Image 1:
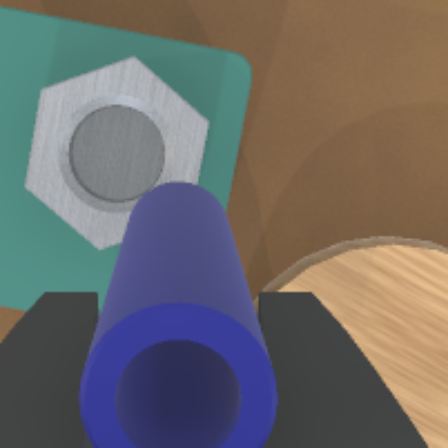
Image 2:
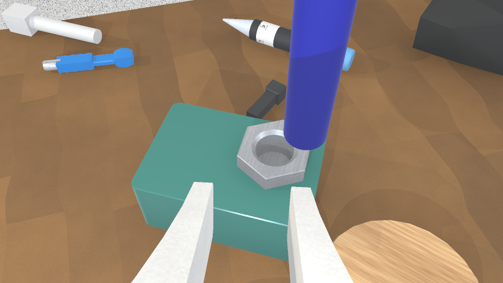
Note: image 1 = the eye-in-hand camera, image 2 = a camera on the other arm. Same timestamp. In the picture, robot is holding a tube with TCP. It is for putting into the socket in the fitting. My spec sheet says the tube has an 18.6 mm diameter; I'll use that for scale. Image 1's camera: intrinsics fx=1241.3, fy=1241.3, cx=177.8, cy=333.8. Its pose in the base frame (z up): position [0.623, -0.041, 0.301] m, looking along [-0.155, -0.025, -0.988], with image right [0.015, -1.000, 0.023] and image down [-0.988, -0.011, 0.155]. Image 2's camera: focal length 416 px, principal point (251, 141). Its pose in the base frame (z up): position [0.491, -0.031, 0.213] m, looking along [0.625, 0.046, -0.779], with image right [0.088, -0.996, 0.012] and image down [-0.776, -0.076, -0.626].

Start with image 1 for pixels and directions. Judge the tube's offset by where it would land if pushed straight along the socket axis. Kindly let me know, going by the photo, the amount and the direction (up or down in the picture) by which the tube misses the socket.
Down, 13.7 mm

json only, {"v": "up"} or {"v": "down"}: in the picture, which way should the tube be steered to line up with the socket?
{"v": "up"}

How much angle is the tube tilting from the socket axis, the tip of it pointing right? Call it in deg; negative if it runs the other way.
+1

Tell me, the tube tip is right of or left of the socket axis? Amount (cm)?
Right, 1.18 cm

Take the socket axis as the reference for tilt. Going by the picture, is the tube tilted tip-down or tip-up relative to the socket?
tip-up

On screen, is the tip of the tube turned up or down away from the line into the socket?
up
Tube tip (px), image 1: (178, 233)
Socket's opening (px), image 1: (116, 154)
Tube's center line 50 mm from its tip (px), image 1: (178, 283)
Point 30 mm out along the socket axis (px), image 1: (112, 156)
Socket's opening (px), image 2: (274, 147)
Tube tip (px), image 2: (305, 132)
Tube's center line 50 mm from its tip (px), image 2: (318, 42)
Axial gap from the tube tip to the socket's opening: 2.93 cm
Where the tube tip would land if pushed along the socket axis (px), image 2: (298, 171)
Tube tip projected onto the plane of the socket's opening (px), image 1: (175, 222)

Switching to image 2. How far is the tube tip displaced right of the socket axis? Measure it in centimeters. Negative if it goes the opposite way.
+1.29
